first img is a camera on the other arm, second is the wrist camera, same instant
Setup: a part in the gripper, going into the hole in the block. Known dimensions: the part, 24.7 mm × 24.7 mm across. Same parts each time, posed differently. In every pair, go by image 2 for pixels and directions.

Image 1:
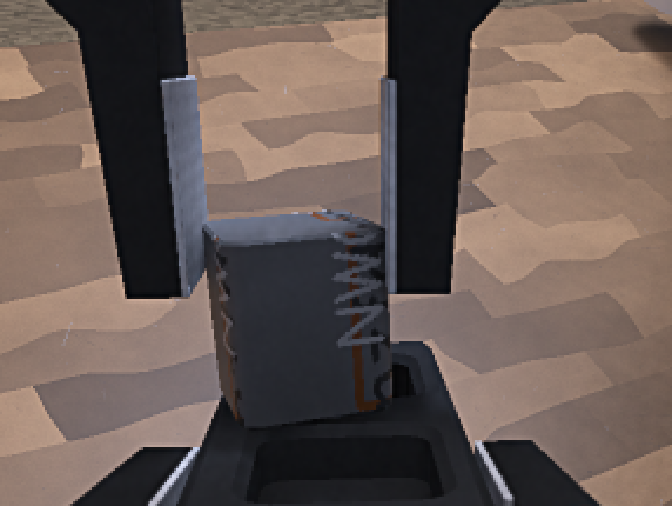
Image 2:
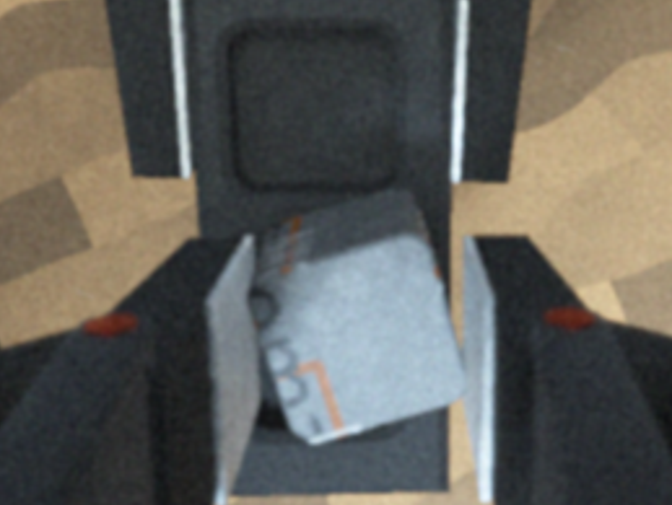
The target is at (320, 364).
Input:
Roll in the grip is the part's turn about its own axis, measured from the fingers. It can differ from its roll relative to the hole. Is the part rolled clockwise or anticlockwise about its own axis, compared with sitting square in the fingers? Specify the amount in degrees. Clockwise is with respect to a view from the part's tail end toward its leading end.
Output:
Anticlockwise, 16°
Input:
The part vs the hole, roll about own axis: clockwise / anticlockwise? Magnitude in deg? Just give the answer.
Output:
Anticlockwise, 16°
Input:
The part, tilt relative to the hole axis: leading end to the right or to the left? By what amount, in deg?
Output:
Left, 2°
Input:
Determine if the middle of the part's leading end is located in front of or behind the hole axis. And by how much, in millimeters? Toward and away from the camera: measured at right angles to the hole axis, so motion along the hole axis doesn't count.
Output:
In front, 16.1 mm
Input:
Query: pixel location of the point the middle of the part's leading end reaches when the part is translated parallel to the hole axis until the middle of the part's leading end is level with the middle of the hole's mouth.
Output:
(359, 275)

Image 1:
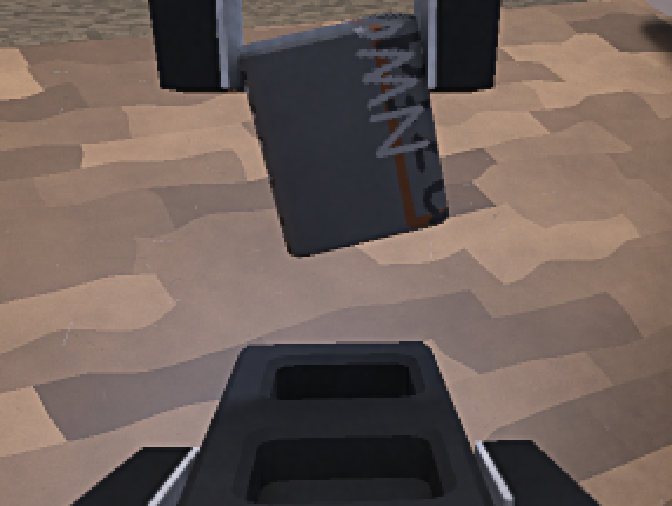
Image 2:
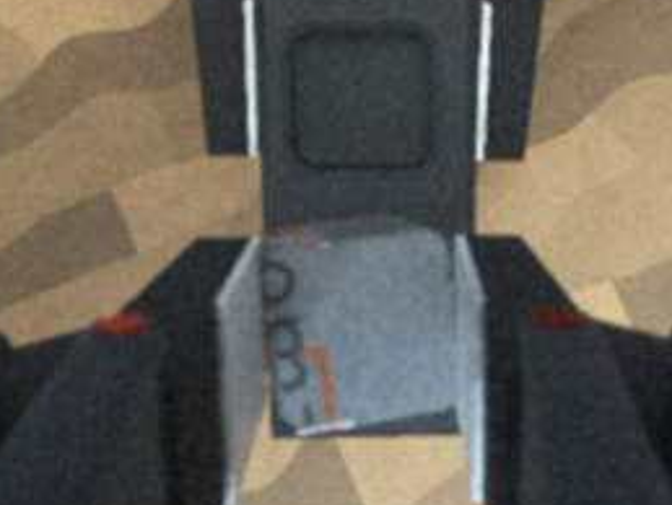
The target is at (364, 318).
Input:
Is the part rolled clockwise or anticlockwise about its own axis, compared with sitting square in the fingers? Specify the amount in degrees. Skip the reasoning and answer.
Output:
Anticlockwise, 6°
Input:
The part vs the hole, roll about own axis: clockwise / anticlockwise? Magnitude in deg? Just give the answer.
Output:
Anticlockwise, 5°
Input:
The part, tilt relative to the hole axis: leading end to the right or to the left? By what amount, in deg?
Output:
Left, 10°
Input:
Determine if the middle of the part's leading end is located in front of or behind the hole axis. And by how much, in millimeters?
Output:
In front, 12.6 mm
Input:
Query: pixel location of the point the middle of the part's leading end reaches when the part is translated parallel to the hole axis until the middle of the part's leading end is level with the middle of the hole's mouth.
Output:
(344, 251)

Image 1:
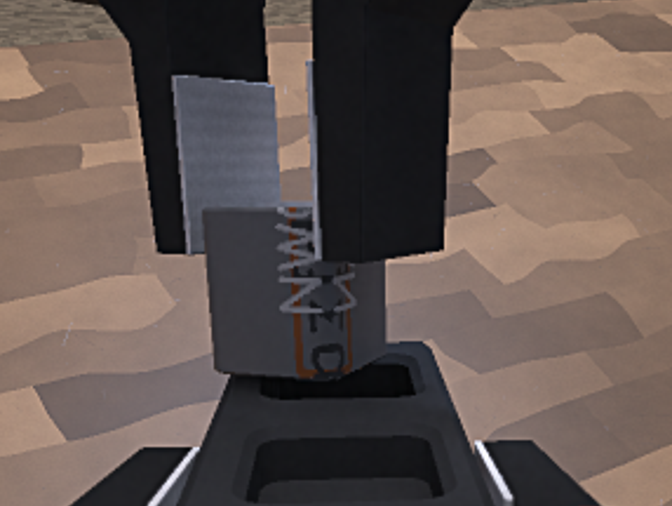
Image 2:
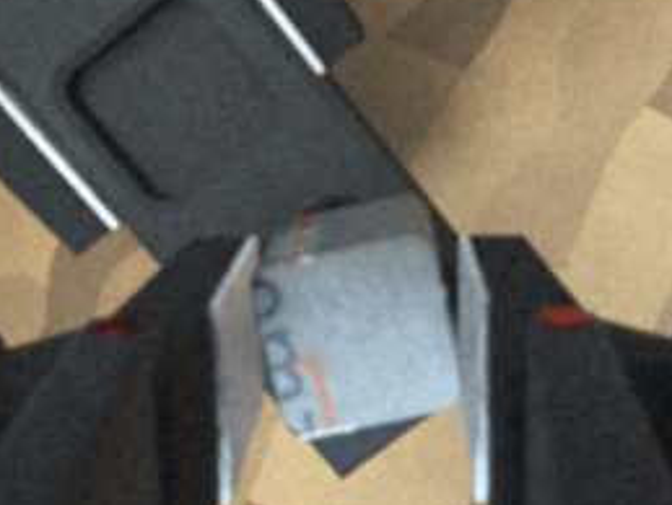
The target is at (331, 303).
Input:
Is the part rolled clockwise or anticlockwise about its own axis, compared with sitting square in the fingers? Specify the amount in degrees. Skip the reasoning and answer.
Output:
Anticlockwise, 12°
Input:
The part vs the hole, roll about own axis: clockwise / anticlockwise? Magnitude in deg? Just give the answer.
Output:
Clockwise, 26°
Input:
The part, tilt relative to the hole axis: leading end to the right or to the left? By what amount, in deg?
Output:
Left, 3°
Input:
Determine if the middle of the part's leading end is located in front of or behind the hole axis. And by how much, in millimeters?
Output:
In front, 6.0 mm
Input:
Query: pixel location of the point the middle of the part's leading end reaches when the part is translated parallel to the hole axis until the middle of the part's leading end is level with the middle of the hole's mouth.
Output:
(364, 276)

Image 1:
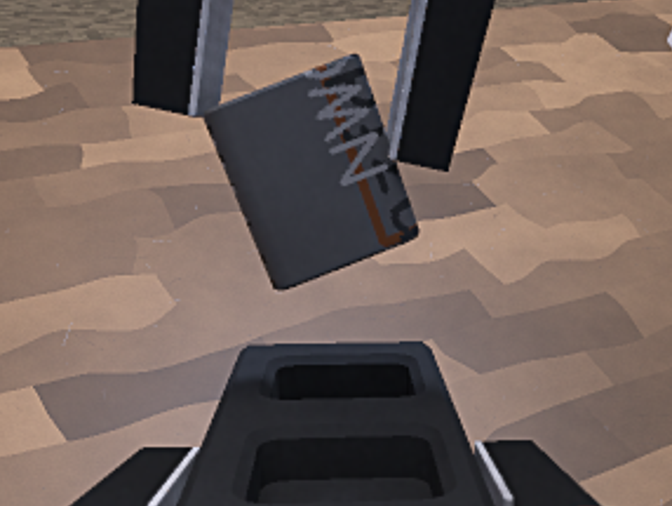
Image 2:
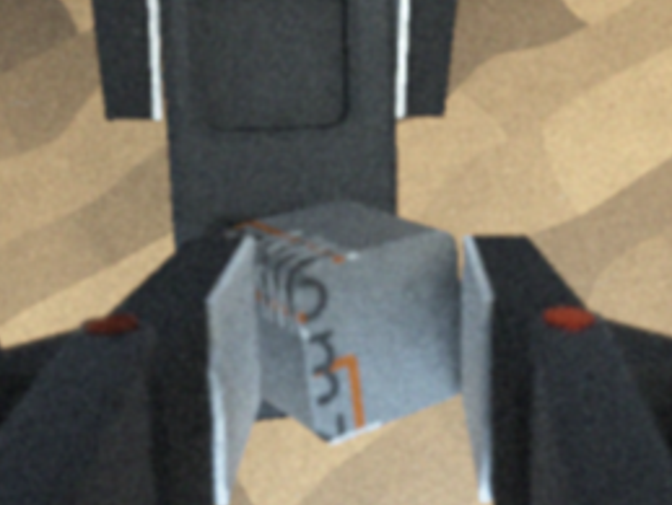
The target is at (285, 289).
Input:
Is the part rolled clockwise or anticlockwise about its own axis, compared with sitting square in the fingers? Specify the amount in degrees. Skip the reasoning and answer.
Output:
Anticlockwise, 6°
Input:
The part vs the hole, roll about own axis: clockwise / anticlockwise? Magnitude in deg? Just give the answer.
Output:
Anticlockwise, 6°
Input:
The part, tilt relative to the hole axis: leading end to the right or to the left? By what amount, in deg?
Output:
Left, 19°
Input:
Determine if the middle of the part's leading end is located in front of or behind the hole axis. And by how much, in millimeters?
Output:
In front, 6.5 mm
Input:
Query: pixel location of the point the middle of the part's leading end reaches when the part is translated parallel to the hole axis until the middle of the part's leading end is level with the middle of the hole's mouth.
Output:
(281, 253)

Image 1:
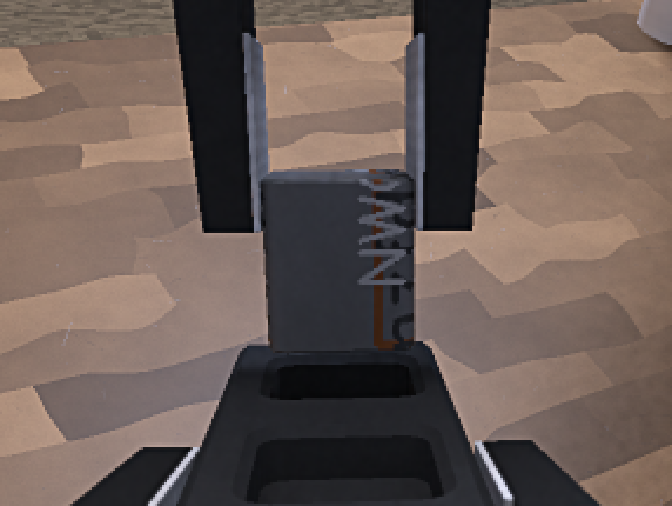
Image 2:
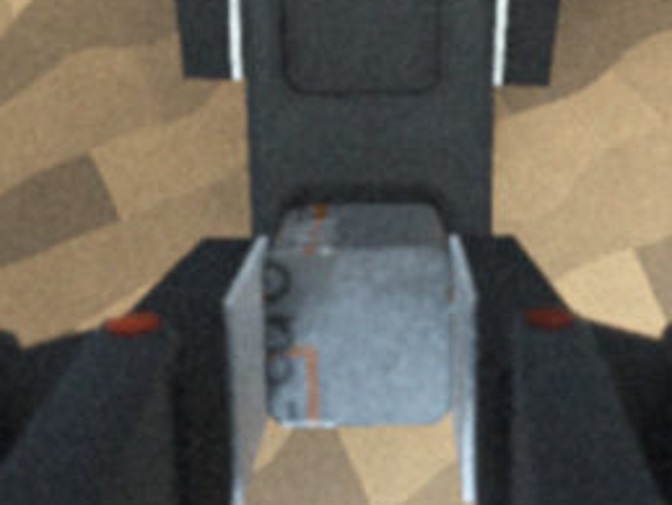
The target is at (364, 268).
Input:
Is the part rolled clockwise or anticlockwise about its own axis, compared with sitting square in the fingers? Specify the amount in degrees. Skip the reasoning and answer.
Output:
0°
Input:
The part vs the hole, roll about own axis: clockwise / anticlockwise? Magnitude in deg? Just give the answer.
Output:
0°
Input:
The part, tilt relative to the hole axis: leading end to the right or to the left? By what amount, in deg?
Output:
0°
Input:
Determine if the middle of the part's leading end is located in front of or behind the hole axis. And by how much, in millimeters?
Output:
0.0 mm
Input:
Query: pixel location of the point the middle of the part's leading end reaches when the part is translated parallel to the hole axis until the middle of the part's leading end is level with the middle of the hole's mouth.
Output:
(364, 268)
